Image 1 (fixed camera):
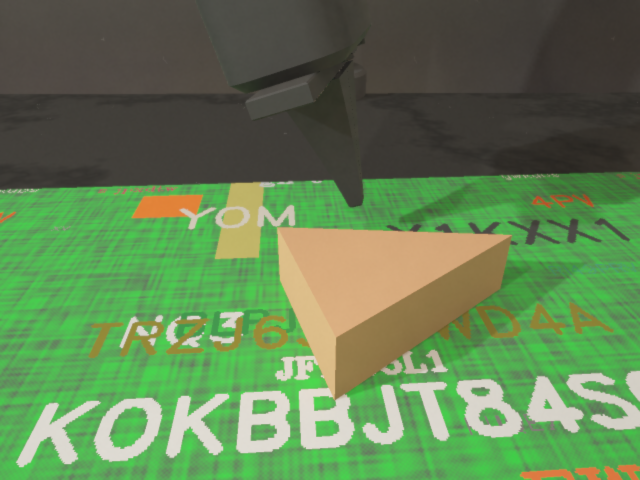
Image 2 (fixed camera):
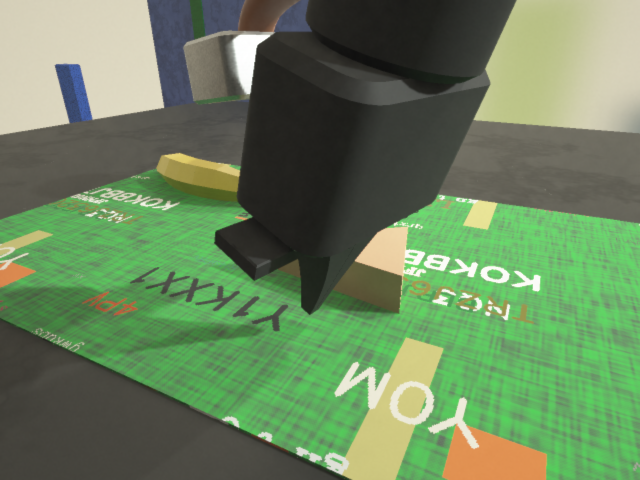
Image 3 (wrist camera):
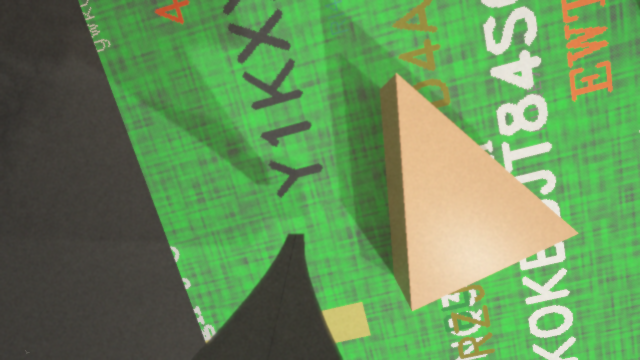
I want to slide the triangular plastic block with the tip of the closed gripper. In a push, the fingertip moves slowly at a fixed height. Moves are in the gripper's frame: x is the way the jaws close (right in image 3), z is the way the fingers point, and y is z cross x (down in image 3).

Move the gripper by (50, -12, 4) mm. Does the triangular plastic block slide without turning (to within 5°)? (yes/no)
yes
